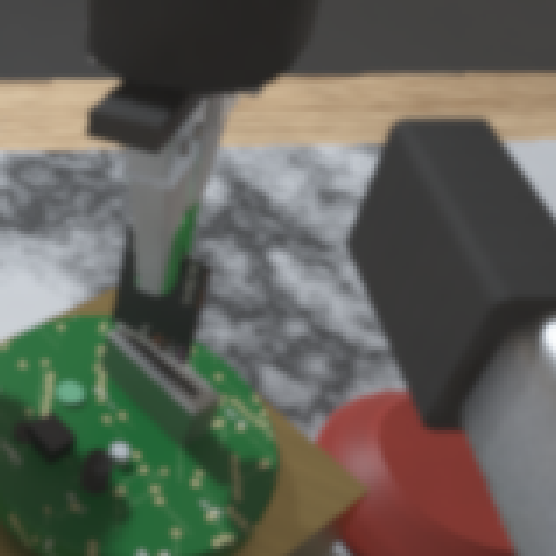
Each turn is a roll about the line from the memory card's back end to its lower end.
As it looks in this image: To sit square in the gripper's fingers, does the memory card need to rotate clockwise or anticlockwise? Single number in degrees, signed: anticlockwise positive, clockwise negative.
13
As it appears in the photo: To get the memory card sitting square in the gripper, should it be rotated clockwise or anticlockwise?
Anticlockwise
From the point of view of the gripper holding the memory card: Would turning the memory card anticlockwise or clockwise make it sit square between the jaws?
Anticlockwise
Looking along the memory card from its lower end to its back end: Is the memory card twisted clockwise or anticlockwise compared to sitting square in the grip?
Anticlockwise
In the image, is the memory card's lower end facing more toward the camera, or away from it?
Away
